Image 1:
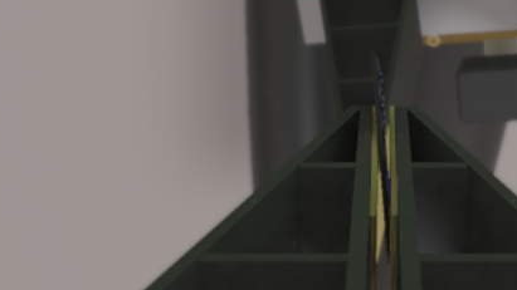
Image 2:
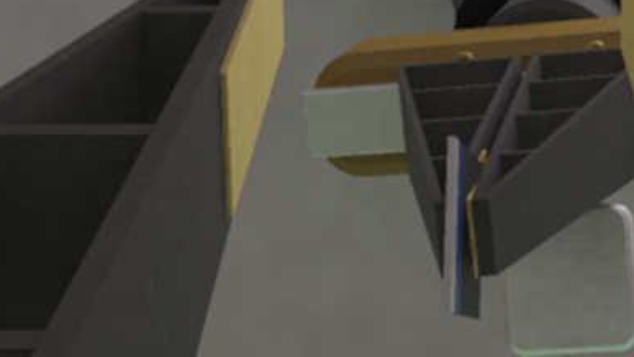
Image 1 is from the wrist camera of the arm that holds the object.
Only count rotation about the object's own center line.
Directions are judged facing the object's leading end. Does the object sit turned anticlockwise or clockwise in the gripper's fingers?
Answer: Clockwise
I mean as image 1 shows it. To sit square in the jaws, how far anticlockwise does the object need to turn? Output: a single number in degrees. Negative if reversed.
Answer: -4
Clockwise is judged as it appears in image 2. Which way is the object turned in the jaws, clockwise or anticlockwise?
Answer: Clockwise
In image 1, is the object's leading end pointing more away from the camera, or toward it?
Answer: Away
